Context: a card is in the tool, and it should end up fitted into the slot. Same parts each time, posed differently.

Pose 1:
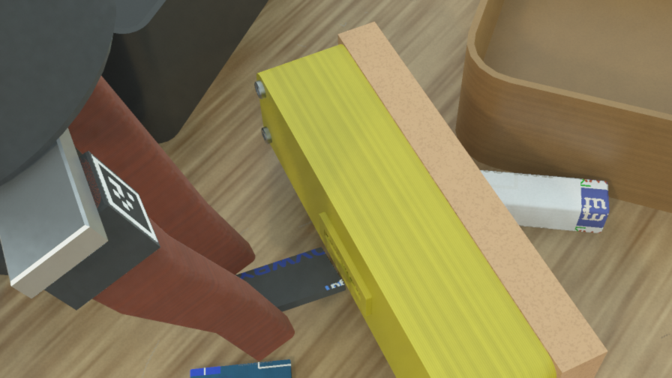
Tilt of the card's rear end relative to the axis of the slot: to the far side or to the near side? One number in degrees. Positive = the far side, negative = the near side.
2.3
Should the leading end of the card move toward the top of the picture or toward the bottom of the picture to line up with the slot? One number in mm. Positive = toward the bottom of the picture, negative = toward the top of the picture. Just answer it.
0.1
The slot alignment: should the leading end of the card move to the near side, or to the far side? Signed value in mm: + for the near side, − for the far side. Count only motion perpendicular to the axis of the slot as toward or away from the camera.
0.1
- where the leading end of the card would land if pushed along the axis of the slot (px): [341, 264]

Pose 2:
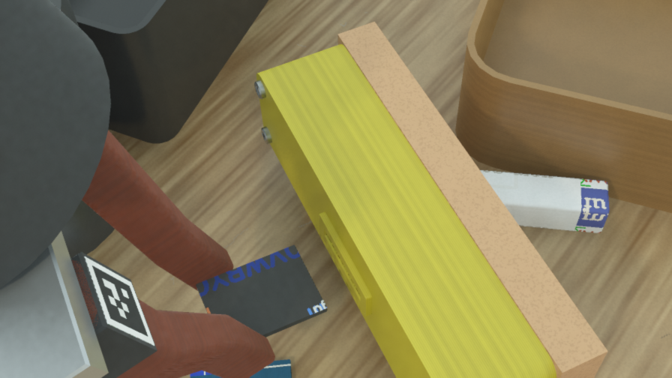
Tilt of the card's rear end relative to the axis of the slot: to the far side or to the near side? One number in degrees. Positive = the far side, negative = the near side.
0.0
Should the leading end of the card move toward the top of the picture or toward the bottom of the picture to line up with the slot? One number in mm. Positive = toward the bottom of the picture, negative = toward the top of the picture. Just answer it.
0.0
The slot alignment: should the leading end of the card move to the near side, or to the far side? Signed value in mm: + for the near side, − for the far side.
0.0
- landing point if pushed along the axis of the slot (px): [341, 264]

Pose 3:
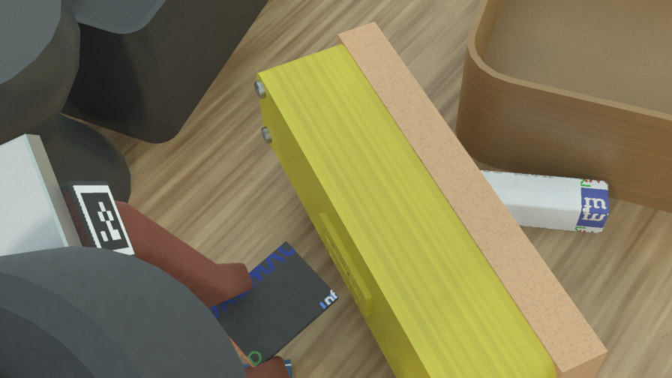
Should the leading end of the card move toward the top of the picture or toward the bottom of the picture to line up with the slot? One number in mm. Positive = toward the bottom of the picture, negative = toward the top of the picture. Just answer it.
2.0
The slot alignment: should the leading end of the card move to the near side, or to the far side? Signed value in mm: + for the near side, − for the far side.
-0.4
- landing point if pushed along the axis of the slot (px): [339, 258]

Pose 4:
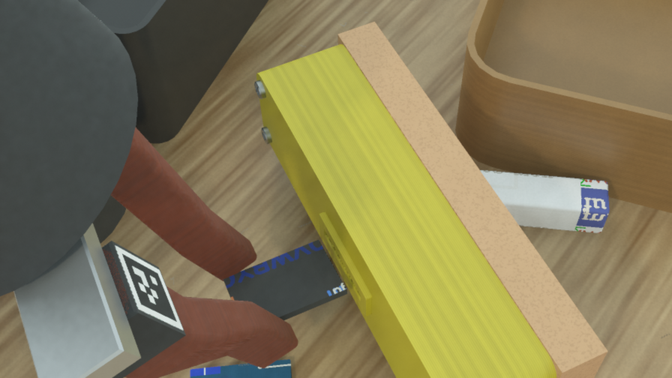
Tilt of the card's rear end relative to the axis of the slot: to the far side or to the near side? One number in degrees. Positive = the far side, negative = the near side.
4.0
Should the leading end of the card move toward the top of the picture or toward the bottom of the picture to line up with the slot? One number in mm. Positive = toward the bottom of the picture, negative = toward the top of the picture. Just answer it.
0.6
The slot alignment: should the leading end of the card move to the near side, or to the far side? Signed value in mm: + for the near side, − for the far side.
2.2
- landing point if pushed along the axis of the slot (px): [339, 262]

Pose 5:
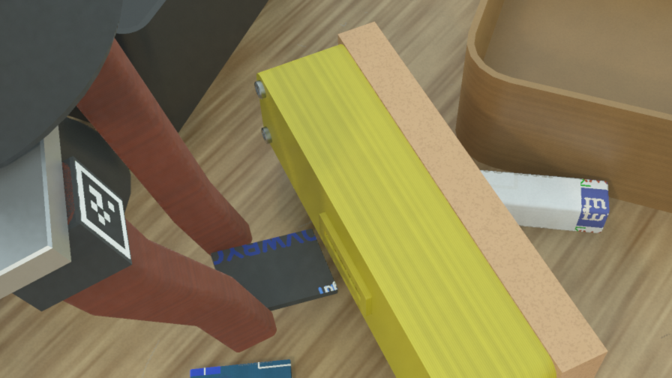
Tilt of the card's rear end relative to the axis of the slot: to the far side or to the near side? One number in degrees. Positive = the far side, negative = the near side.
-2.3
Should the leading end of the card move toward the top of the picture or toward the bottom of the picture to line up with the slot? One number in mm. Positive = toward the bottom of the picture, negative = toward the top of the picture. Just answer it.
3.1
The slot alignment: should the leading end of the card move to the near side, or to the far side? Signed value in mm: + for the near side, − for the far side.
0.4
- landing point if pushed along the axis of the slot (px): [337, 254]

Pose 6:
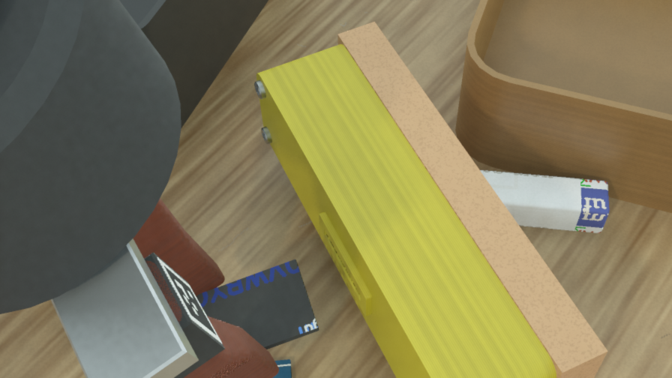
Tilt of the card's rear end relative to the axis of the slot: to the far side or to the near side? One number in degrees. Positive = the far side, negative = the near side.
11.5
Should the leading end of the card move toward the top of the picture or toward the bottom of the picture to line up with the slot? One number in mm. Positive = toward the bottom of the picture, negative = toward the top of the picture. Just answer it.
-4.2
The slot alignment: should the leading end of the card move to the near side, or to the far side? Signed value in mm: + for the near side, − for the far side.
-0.8
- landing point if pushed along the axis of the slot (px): [347, 277]

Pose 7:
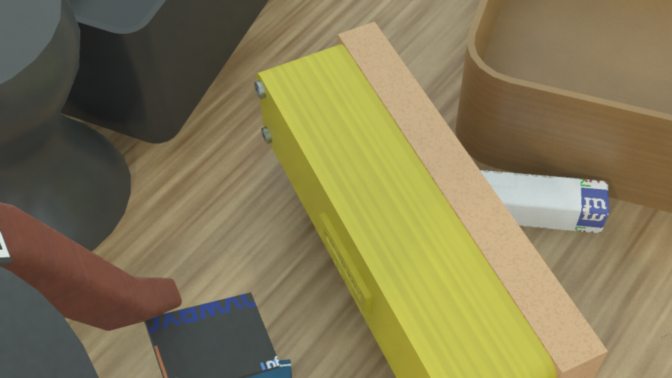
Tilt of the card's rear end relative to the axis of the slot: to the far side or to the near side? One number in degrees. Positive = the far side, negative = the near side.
-14.2
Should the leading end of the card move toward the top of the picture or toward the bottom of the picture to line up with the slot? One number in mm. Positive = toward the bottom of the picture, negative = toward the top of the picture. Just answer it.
-8.9
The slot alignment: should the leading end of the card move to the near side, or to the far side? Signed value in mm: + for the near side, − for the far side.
-4.0
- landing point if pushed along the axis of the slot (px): [355, 291]

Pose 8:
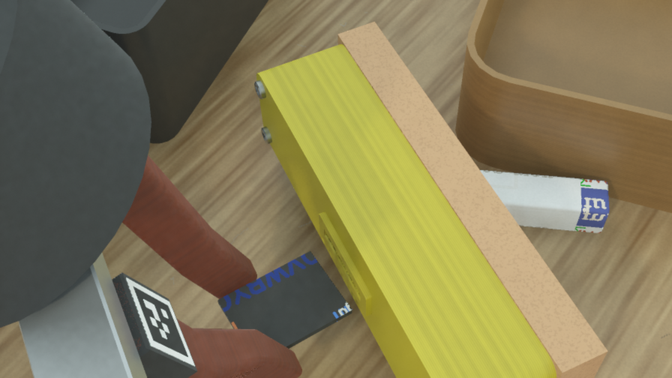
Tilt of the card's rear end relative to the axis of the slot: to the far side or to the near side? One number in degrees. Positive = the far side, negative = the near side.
-3.5
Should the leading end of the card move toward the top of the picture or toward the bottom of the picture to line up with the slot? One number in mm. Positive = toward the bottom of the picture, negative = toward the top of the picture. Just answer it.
-3.4
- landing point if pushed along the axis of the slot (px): [345, 275]
